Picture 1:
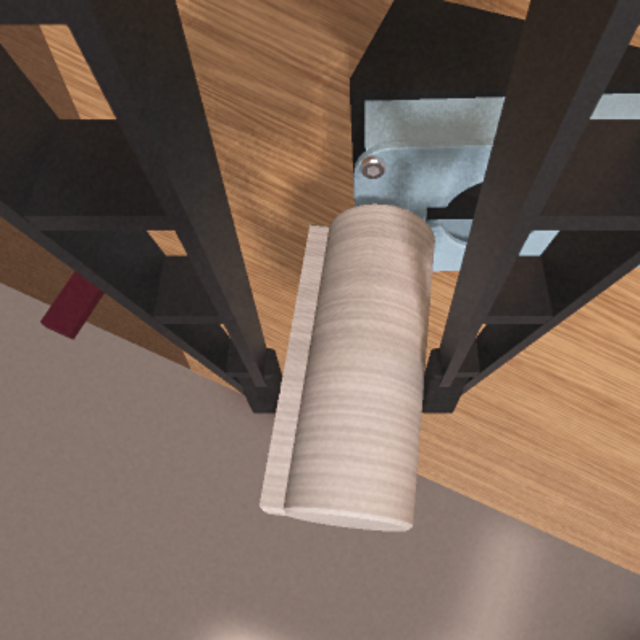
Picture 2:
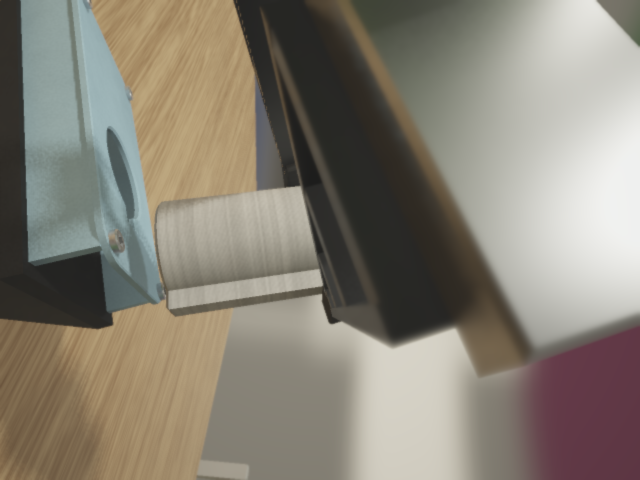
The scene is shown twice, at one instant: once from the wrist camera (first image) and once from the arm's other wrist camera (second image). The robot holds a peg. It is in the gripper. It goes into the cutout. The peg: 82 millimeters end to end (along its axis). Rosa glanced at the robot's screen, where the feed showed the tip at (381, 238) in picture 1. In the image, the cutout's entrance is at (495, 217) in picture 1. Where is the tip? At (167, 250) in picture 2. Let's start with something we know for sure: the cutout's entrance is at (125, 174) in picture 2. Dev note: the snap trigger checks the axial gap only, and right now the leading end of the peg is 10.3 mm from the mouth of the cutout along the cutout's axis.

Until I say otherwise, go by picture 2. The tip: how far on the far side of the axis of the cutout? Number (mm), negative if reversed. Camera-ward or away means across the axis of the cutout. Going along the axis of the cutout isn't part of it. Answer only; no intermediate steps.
-23
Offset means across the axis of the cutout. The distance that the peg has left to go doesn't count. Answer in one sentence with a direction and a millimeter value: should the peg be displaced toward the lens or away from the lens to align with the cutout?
It should be displaced 23 mm away from the lens.
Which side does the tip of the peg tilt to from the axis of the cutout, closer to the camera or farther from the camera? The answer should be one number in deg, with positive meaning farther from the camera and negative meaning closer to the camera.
3.7
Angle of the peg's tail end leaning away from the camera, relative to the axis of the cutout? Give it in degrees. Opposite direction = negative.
-3.7
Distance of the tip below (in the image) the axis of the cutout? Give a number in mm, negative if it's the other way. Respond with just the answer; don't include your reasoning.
28
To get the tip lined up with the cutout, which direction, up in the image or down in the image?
up
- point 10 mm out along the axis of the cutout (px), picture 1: (499, 244)
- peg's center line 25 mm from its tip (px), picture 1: (372, 312)
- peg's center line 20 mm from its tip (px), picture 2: (230, 242)
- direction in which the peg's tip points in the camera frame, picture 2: [-0.98, 0.13, -0.15]
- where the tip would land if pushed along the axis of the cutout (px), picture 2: (133, 258)
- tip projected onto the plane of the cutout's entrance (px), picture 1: (380, 209)
